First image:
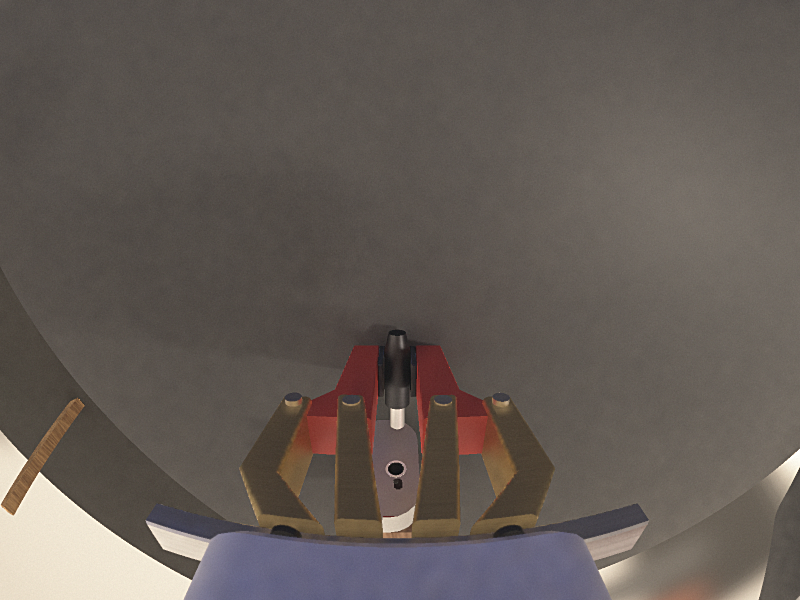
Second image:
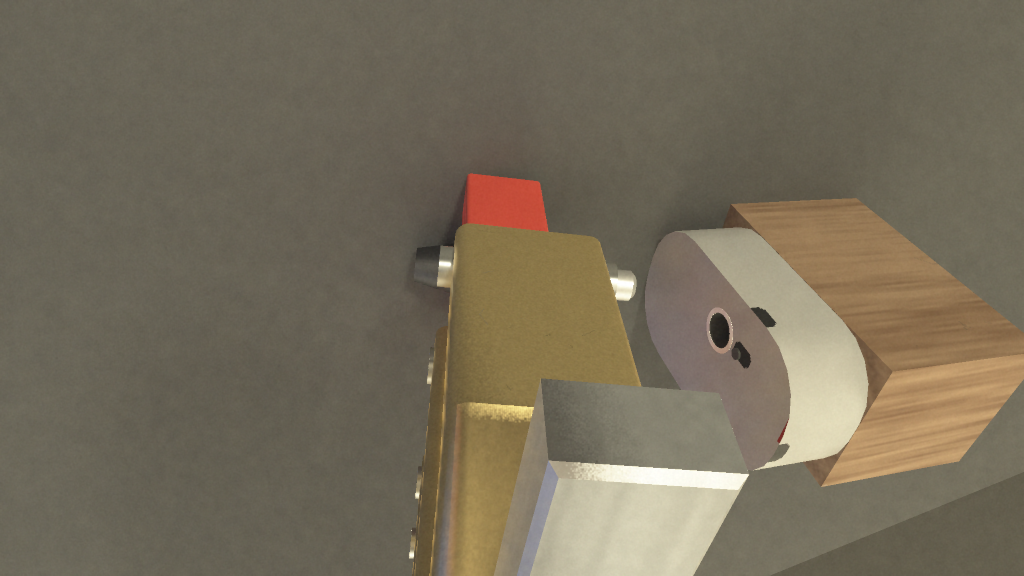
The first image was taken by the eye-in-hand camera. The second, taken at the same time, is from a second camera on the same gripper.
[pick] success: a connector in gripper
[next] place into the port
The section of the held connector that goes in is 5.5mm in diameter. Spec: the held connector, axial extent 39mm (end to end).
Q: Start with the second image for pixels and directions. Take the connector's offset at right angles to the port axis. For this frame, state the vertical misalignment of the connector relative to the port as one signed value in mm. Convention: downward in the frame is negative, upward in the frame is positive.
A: +9.1 mm
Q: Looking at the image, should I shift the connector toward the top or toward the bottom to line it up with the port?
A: Shift it toward the bottom of the image.
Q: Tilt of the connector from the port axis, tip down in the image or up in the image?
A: down
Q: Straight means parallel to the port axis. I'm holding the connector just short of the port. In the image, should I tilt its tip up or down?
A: Up
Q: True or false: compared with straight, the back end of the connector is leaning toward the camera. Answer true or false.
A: false
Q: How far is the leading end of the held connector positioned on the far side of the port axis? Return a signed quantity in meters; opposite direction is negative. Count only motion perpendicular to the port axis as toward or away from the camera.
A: +0.0088
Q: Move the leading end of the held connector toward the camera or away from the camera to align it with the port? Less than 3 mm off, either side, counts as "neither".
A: toward
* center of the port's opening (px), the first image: (395, 468)
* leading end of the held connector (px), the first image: (397, 426)
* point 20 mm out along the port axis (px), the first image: (393, 437)
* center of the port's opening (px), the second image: (719, 330)
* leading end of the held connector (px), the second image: (633, 286)
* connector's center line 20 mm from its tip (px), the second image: (523, 275)
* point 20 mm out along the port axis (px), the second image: (612, 341)
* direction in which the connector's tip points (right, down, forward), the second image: [0.99, 0.10, 0.11]
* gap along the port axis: 0.0110 m
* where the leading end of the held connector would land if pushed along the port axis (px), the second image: (687, 281)
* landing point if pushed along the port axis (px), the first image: (398, 443)
